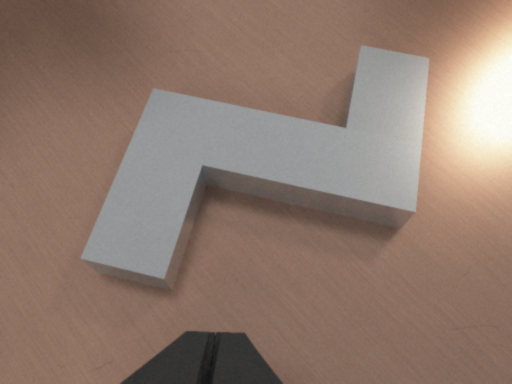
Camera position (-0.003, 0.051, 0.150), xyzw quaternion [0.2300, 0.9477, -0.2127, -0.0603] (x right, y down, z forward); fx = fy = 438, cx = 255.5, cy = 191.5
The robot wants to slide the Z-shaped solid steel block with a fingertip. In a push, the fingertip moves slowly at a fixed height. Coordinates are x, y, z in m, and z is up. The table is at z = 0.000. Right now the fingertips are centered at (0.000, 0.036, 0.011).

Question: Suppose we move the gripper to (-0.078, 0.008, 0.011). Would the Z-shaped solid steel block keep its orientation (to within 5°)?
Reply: No
